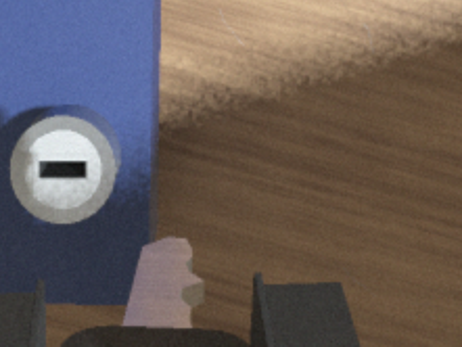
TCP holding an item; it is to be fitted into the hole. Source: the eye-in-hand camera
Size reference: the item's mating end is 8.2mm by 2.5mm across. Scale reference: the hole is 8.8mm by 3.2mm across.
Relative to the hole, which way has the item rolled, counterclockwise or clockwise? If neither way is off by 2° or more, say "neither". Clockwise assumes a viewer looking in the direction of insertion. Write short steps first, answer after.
Across its leading end, its midline runs from (166, 247) to (185, 247)
Matched to the hole, that would run from (166, 247) to (185, 247)
So it's rolled about 0°
Answer: neither
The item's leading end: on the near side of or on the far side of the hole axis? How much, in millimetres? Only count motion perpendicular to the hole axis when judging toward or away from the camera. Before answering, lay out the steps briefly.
Leading end at (176, 247), hole at (62, 169)
Gap along the axis ≈ 44.6 mm
Pushed straight in, it lands at (186, 145)
Its miss has a component of 62.1 px to the near side
Scale that way ≈ 5.55 px/mm
Offset = 62.1 / 5.55 = 11.2 mm
Answer: Near side, 11.2 mm
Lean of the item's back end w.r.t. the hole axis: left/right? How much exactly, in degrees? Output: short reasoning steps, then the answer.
Leading end at (176, 247)
20 mm back along its center line: (162, 329)
If it were straight, that would be at (168, 325)
The difference has a component of 4.6 px left
At about 9.35 px/mm, that's 4.6 / 9.35 = 0.5 mm
Its back end leans asin(0.5 / 20) = 1° that way, so its leading end points right
Answer: Left, 1°
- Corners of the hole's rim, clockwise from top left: (38, 160), (87, 161), (86, 179), (38, 178)
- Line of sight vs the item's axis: 24°
